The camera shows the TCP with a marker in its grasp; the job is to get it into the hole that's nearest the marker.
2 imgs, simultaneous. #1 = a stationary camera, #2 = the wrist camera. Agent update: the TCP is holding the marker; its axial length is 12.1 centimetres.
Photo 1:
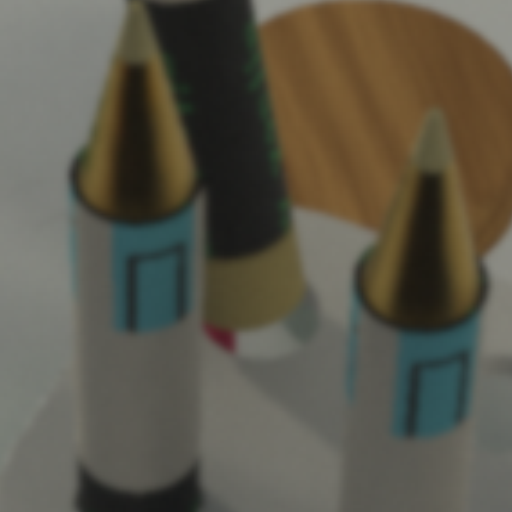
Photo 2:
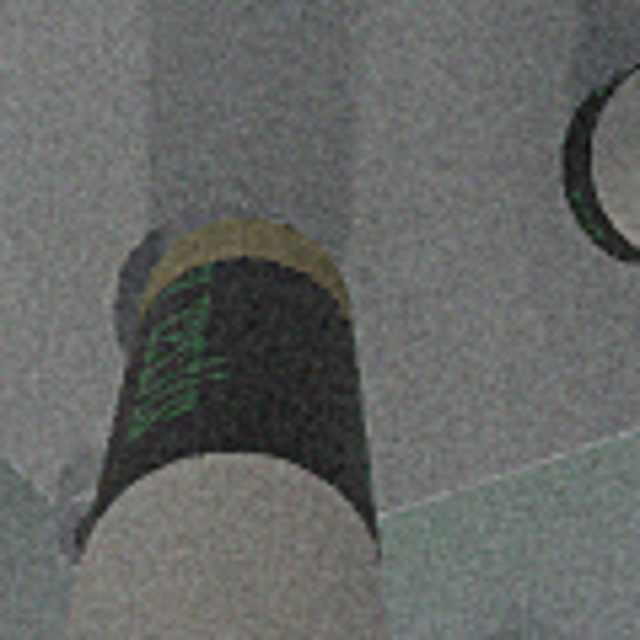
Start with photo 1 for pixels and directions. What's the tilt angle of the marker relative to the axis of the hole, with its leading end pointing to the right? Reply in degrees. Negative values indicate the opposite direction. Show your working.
Leading end at (249, 298)
30 mm back along its center line: (210, 103)
If it were straight, that would be at (254, 130)
The difference has a component of 44.8 px to the left
At about 8.68 px/mm, that's 44.8 / 8.68 = 5.2 mm
Its tail end leans asin(5.2 / 30) = 10° that way, so its leading end points to the right
Answer: 10
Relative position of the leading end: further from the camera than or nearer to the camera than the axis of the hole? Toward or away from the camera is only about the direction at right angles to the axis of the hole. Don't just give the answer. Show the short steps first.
Leading end at (249, 298), hole at (260, 311)
Gap along the axis ≈ 3.6 mm
Pushed straight in, it lands at (248, 317)
Its miss has a component of 6.2 px nearer to the camera
Scale that way ≈ 6.27 px/mm
Offset = 6.2 / 6.27 = 1.0 mm
Answer: Nearer
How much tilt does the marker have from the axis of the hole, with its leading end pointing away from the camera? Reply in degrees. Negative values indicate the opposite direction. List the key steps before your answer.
If it were straight, the marker would be seen about 40° from end-on
It's seen about 50° from end-on
Its tail end leans 50 - 40 = 10° further from the camera, so its leading end points nearer to the camera
Answer: -10
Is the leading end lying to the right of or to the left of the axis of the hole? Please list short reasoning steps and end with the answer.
Leading end at (249, 298), hole at (260, 311)
Gap along the axis ≈ 3.6 mm
Pushed straight in, it lands at (248, 317)
Its miss has a component of 11.4 px to the left
Scale that way ≈ 8.2 px/mm
Offset = 11.4 / 8.2 = 1.4 mm
Answer: Left
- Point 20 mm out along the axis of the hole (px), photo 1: (263, 202)
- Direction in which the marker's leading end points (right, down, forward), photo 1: [0.10, 0.77, 0.63]
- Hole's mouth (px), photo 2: (223, 309)
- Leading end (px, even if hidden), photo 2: (247, 316)
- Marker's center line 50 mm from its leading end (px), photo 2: (230, 597)
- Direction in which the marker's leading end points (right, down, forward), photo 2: [-0.11, -0.23, 0.97]
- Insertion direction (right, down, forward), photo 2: [-0.11, 0.00, 0.99]
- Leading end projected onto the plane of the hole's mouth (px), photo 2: (247, 314)
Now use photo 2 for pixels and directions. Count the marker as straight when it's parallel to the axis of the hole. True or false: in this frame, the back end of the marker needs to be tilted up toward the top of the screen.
True
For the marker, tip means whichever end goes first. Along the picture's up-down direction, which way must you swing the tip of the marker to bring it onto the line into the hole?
Downward
